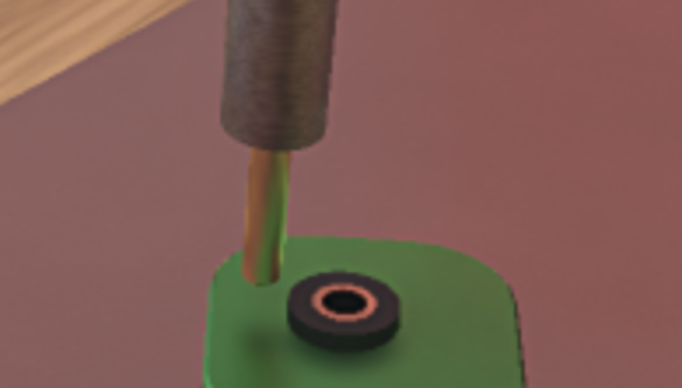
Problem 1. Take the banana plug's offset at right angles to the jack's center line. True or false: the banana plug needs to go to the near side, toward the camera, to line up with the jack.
True
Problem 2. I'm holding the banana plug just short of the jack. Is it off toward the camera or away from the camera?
It's off away from the camera.
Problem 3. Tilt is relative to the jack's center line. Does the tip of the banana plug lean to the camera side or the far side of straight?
It leans to the far side, by 1.9°.
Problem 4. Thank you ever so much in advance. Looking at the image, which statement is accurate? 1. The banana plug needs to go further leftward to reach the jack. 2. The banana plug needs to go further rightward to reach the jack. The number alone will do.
2
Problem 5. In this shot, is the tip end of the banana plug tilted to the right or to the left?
It's tilted to the left.
